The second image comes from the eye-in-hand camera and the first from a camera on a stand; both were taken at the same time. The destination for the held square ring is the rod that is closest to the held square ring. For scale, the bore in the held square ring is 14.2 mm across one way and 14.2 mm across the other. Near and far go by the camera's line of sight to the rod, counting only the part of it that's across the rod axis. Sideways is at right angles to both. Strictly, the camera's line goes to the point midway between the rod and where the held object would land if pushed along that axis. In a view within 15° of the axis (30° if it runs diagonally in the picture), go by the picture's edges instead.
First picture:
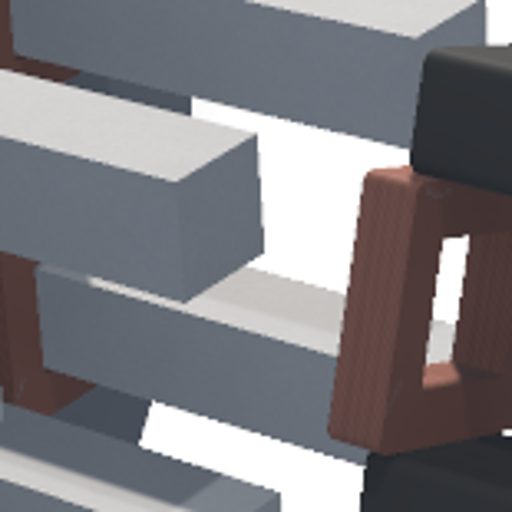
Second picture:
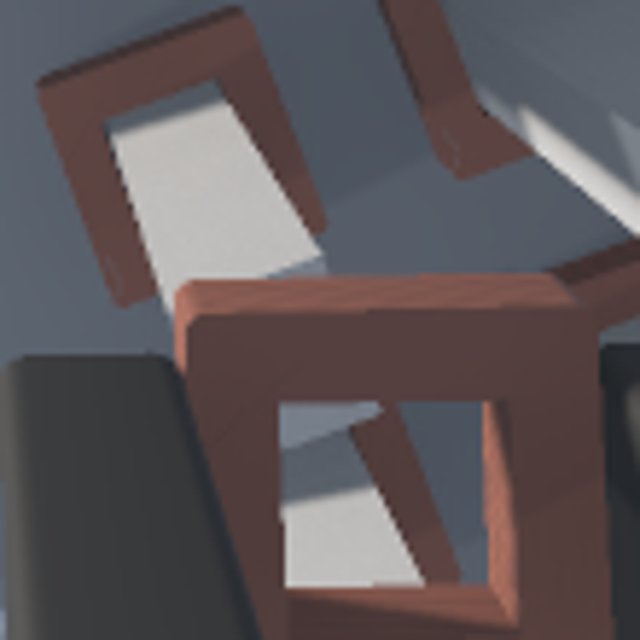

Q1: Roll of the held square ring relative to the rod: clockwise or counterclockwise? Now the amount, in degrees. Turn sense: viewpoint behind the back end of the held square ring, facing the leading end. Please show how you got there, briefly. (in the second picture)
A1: Across its leading end, its midline runs from [179, 477] to [571, 469]
Matched to the rod, that would run from [192, 541] to [557, 405]
So it's rolled about 19° clockwise
Answer: Clockwise, 19 degrees
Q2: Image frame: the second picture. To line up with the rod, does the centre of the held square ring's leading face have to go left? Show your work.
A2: Leading end at [375, 473], rod at [274, 362]
Gap along the axis ≈ 22.4 mm
Pushed straight on, it lands at [305, 338]
Its miss has a component of 38.7 px right
Scale that way ≈ 12.76 px/mm
Offset = 38.7 / 12.76 = 3.0 mm
Answer: Yes
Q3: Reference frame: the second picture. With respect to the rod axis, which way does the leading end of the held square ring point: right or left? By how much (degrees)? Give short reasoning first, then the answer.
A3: Leading end at [375, 473]
10 mm back along its center line: [416, 553]
If it were straight, that would be at [416, 553]
The difference has a component of 0.0 px left
At about 16.89 px/mm, that's 0.0 / 16.89 = 0.0 mm
Its back end leans asin(0.0 / 10) = 0° that way
Answer: 0 degrees
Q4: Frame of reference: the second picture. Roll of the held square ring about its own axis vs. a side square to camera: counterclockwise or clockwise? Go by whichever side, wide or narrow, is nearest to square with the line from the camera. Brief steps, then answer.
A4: Across its leading end, its midline runs from [179, 477] to [571, 469]
Square to the camera, that would run from [202, 564] to [547, 383]
So it's rolled about 26° clockwise
Answer: Clockwise
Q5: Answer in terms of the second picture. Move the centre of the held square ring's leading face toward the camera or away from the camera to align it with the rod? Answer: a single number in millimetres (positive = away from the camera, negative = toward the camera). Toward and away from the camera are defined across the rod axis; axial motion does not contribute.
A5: 0.7
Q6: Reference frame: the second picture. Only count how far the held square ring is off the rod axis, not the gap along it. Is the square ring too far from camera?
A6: No
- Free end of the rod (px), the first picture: [221, 218]
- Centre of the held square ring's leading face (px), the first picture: [420, 294]
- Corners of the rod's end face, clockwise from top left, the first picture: [175, 182], [257, 133], [265, 252], [184, 303]
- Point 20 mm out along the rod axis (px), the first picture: [391, 263]
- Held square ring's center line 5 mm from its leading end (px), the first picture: [464, 306]
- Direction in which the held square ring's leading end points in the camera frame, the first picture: [-0.75, -0.19, 0.63]
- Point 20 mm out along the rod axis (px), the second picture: [329, 485]
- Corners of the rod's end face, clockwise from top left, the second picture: [167, 312], [321, 254], [381, 413], [226, 471]
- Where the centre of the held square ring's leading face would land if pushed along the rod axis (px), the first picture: [229, 241]
